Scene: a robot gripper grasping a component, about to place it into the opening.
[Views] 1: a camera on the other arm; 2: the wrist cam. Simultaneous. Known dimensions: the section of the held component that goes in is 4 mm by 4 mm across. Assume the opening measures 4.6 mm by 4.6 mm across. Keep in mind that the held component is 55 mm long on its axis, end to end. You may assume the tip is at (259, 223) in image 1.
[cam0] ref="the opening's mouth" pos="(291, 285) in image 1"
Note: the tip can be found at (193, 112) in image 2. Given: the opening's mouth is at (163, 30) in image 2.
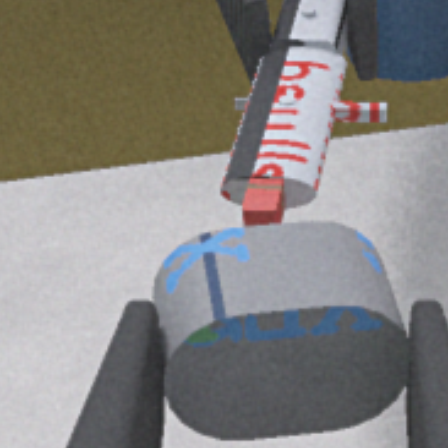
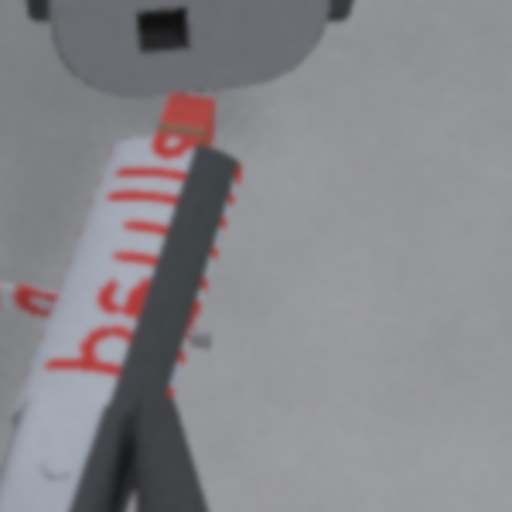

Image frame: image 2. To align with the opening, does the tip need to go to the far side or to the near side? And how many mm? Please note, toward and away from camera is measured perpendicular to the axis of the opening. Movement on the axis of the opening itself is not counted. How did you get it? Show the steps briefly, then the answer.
Image 2: tip at (193, 112), opening at (163, 30)
Image 1: tip at (259, 223), opening at (291, 285)
Let g be the gap along the axis, d the offset away from image 2's camera, and s the offset to the right in image 2
s ≈ 2.0 mm
In image 2 it looks 7.3 mm out along the axis: 0.61 g + 0.79 d - 0.01 s = 7.3
In image 1 it looks 7.9 mm out along the axis: 0.6 g - 0.79 d + 0.15 s = 7.9
Solving: g = 12.3 mm, d = -0.3 mm
Final answer: far side, 0.3 mm
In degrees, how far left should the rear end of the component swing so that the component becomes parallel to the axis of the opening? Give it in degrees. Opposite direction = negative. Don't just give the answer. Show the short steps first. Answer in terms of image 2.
Tip at (193, 112)
30 mm back along its center line: (111, 351)
If it were straight, that would be at (218, 357)
The difference has a component of 105.8 px left
At about 12.56 px/mm, that's 105.8 / 12.56 = 8.4 mm
Its rear end leans asin(8.4 / 30) = 16° that way, so its tip points right
Final answer: -16
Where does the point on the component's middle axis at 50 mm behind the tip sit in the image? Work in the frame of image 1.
(313, 24)
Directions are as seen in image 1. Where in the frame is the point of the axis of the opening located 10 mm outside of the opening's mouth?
(279, 235)
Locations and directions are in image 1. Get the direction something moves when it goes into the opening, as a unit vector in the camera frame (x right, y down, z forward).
[0.16, 0.64, -0.75]
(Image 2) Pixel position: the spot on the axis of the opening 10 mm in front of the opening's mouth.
(169, 100)
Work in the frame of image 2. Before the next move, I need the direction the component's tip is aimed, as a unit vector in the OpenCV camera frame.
[0.23, -0.76, 0.60]
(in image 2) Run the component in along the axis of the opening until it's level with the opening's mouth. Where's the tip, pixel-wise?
(184, 26)
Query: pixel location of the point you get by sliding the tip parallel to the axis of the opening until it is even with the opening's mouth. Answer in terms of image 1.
(273, 284)
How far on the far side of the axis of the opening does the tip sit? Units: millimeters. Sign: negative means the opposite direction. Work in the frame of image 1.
-0.6
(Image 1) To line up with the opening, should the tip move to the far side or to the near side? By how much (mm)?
far side, 0.6 mm
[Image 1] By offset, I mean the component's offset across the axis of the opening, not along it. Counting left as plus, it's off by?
1.9 mm
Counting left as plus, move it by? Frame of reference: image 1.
-1.9 mm
